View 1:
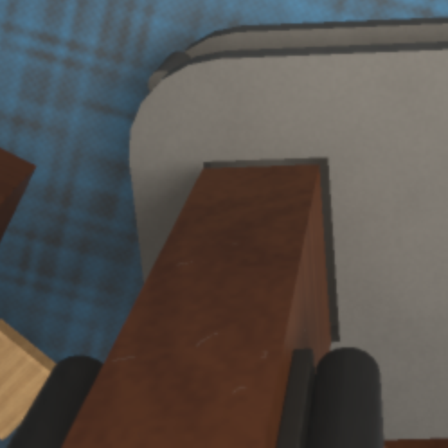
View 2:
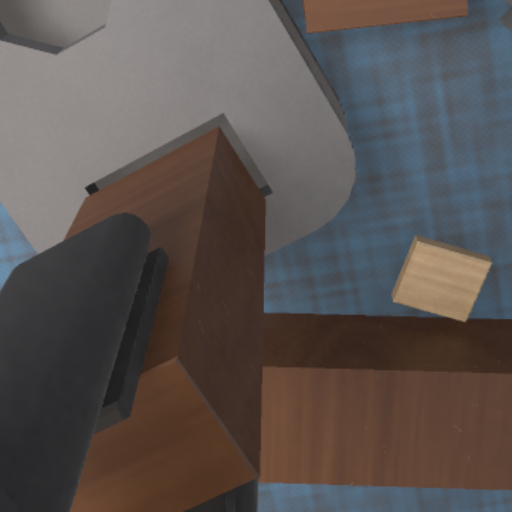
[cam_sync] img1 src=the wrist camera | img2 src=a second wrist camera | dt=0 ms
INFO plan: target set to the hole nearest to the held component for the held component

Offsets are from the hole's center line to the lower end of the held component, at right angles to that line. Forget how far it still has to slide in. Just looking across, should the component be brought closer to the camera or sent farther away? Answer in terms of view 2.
closer

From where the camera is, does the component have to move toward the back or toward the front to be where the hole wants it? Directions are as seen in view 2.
front

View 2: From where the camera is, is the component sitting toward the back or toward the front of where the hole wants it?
back
